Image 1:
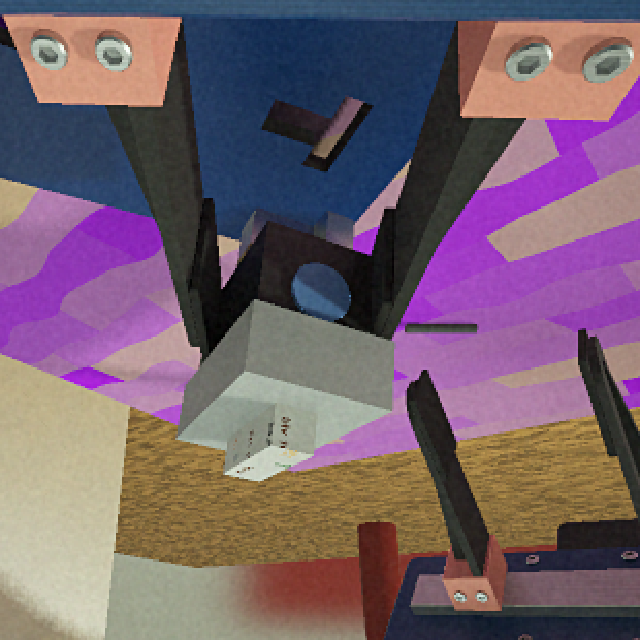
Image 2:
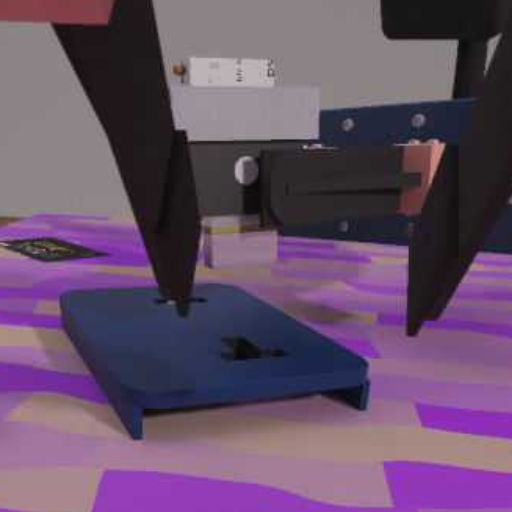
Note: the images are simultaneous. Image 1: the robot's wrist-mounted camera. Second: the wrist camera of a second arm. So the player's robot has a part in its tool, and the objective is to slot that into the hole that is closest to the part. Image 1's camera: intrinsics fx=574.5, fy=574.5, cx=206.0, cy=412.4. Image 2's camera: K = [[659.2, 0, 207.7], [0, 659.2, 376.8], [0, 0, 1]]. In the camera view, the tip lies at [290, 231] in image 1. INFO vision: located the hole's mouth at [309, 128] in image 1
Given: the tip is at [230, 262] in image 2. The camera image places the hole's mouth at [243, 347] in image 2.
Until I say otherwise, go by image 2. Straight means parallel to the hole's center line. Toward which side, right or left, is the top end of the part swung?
left
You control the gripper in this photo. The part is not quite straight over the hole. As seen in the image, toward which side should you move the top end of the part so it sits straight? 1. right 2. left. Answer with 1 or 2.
1
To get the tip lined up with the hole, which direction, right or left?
Right
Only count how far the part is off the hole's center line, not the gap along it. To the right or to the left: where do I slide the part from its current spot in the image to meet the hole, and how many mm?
To the right, 6.7 mm
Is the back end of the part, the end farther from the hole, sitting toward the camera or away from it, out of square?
Away from it
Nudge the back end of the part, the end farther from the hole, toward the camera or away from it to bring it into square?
Toward the camera
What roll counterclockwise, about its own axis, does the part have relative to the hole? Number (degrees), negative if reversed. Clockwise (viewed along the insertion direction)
1
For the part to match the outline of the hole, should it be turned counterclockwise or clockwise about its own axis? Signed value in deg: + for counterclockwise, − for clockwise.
-1
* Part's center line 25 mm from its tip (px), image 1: [281, 312]
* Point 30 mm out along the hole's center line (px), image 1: [310, 214]
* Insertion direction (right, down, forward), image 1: [0.05, -0.93, 0.37]
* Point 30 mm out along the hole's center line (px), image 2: [249, 267]
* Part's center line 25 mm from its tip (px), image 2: [229, 189]
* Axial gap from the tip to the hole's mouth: 31.6 mm
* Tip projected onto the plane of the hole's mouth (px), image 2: [225, 346]
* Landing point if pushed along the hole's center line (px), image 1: [290, 142]
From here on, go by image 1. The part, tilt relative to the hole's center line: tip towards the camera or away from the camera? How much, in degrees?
1 degree towards
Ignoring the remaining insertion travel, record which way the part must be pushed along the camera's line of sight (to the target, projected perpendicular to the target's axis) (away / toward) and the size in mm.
Toward, 4.1 mm
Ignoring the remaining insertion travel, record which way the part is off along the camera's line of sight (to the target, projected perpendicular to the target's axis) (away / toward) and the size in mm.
Away, 4.1 mm
